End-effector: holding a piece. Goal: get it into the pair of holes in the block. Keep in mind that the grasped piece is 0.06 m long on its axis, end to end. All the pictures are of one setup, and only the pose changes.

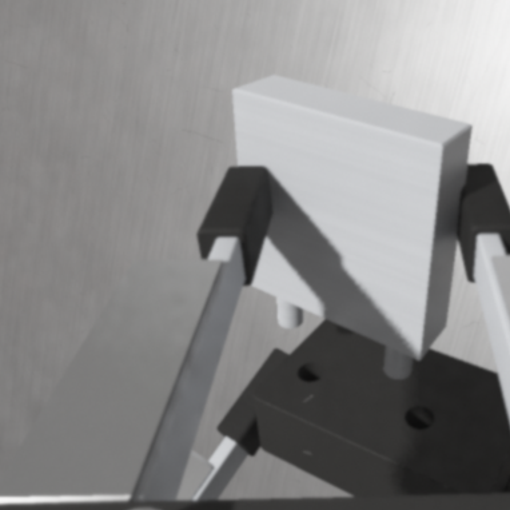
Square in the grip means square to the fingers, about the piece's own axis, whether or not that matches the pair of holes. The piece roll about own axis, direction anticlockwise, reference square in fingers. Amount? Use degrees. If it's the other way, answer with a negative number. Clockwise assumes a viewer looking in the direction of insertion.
-32
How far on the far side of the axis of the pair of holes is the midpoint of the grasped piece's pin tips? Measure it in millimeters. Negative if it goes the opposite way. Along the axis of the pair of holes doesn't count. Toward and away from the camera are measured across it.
4
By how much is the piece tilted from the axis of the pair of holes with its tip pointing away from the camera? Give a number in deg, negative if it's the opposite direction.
1
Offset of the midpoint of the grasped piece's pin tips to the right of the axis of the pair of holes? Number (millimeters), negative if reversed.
-5
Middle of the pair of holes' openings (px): (362, 393)

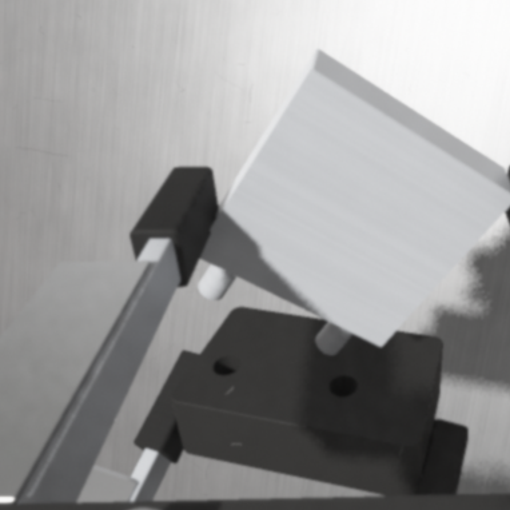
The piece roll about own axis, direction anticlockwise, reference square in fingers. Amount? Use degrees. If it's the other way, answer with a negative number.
-1
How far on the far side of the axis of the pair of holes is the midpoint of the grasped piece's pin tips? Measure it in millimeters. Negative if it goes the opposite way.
2
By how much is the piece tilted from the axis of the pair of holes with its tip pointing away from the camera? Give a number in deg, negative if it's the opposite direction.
11
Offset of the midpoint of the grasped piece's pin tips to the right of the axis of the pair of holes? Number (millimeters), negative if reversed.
-2
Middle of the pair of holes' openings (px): (283, 375)

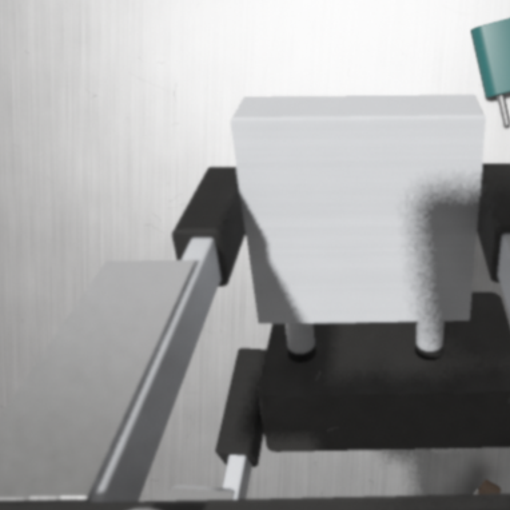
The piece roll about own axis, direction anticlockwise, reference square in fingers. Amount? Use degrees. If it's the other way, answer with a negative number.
0
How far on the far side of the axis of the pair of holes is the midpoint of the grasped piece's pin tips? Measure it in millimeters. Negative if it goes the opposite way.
0
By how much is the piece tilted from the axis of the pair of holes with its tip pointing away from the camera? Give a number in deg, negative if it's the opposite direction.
0
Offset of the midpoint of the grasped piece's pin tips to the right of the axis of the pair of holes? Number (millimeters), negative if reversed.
0
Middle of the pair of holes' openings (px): (365, 351)

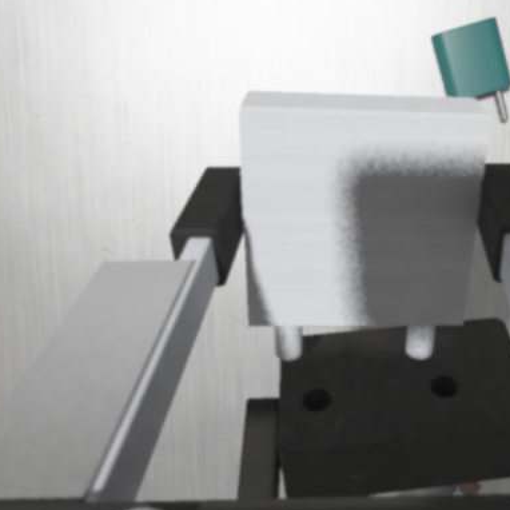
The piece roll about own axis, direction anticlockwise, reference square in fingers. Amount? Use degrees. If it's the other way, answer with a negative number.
4
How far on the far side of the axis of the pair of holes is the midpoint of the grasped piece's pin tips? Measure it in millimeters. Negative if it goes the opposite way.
4
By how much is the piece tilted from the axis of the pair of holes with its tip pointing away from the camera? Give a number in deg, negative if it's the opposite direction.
-6
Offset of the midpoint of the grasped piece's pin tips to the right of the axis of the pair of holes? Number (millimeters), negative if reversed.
-6
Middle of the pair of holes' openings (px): (381, 393)
